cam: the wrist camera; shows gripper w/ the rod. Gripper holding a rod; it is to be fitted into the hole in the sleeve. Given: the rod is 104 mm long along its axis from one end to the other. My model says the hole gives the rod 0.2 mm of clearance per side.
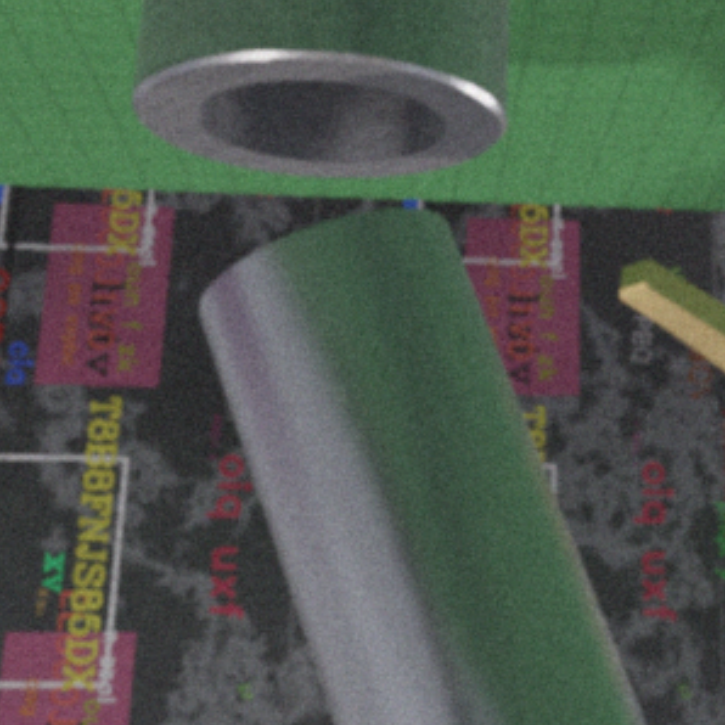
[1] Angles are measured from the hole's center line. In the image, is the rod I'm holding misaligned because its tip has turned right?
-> No

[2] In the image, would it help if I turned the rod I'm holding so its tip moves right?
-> Yes

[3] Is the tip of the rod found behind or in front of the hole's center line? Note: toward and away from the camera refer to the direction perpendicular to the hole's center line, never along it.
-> in front

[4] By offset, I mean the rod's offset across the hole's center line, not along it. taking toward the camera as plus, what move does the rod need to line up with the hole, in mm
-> -3.6 mm

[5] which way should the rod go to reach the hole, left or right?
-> left

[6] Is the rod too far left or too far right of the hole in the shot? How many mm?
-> Right, 0.9 mm

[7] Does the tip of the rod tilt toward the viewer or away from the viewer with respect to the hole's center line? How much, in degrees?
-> away, 7.6°

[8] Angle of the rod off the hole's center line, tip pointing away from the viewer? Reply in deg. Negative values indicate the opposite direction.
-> 7.6

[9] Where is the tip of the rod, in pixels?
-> [326, 271]

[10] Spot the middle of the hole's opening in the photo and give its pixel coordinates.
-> [322, 124]

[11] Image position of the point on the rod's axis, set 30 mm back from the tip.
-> [478, 689]

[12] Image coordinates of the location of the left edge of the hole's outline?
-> [195, 116]

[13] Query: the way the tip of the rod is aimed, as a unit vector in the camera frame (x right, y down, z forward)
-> [-0.38, -0.86, 0.35]

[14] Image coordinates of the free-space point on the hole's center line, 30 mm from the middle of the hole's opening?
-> [297, 539]

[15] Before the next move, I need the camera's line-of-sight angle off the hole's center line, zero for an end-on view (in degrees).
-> 71.0°

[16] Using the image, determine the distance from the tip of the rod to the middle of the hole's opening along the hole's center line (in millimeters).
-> 12.1 mm

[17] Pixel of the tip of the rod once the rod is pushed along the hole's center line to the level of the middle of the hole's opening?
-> [335, 108]

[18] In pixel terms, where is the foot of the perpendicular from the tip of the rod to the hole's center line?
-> [313, 283]
